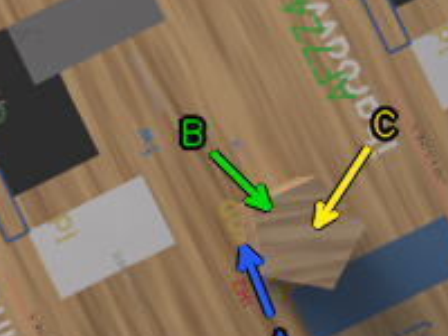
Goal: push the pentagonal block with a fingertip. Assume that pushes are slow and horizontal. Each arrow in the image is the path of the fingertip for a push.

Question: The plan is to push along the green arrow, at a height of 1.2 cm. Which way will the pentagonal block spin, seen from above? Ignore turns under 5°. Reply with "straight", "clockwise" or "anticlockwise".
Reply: straight
